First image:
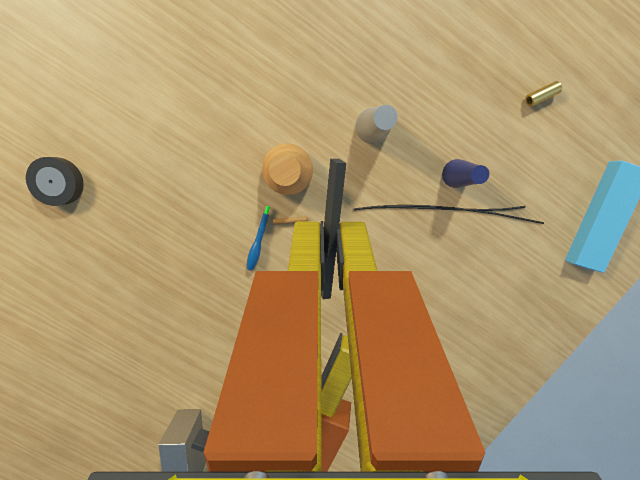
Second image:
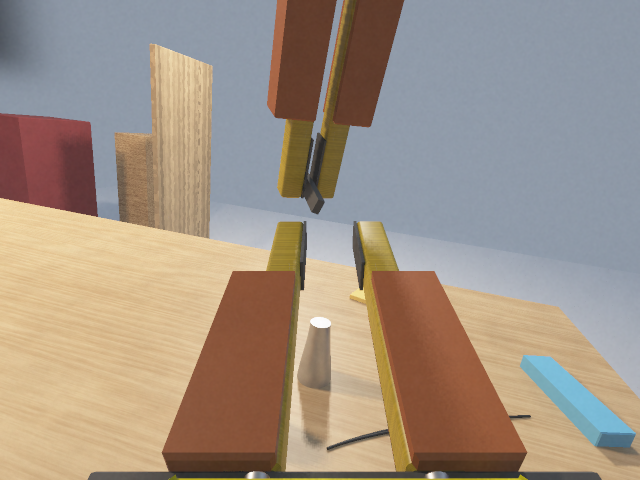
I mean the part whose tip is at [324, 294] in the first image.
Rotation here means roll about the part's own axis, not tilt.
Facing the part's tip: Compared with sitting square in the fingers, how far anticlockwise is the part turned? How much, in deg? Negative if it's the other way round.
-18.4
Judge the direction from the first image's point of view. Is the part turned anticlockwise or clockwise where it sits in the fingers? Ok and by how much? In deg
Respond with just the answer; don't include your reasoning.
18.4° anticlockwise
